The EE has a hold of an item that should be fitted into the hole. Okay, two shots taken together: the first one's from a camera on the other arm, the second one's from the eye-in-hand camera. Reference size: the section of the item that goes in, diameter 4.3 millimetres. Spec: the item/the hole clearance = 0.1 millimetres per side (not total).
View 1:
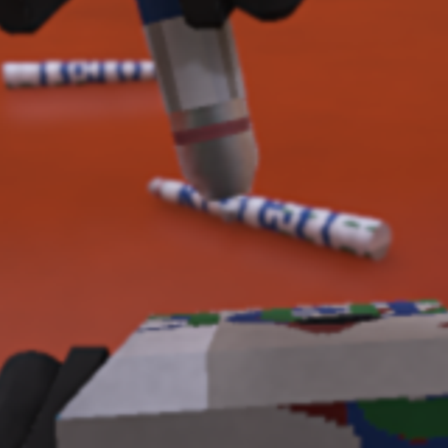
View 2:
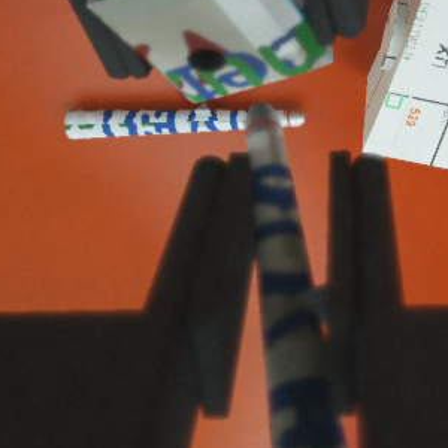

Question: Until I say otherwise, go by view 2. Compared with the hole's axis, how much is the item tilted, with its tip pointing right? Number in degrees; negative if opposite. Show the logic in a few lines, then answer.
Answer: Tip at (260, 109)
30 mm back along its center line: (296, 356)
If it were straight, that would be at (259, 374)
The difference has a component of 33.5 px right
At about 10.79 px/mm, that's 33.5 / 10.79 = 3.1 mm
Its back end leans asin(3.1 / 30) = 6° that way, so its tip points left
Answer: -6

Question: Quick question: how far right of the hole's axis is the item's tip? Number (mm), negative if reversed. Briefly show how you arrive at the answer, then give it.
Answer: Tip at (260, 109), hole at (206, 60)
Gap along the axis ≈ 6.7 mm
Pushed straight in, it lands at (260, 63)
Its miss has a component of 54.1 px right
Scale that way ≈ 8.32 px/mm
Offset = 54.1 / 8.32 = 6.5 mm
Answer: 6.5

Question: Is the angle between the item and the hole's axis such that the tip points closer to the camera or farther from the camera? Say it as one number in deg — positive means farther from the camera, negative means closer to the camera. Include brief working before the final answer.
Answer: If it were straight, the item would be seen about 57° from end-on
It's seen about 49° from end-on
Its back end leans 57 - 49 = 8° closer to the camera, so its tip points farther from the camera
Answer: 8

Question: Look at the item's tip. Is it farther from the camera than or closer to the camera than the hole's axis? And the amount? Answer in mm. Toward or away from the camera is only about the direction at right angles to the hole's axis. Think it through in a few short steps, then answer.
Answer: View 2: tip at (260, 109), hole at (206, 60)
View 1: tip at (227, 197), hole at (338, 319)
Let g be the gap along the axis, d the offset away from view 2's camera, and s the offset to the right in view 2
s ≈ 6.5 mm
In view 2 it looks 5.2 mm out along the axis: 0.8 g + 0.6 d - 0.03 s = 5.2
In view 1 it looks 7.0 mm out along the axis: 0.99 g + 0.1 d + 0.05 s = 7.0
Solving: g = 6.7 mm, d = 0.0 mm
Answer: 0.0 mm
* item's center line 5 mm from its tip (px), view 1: (206, 106)
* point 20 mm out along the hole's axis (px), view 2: (198, 212)
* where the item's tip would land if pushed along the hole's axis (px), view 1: (234, 318)
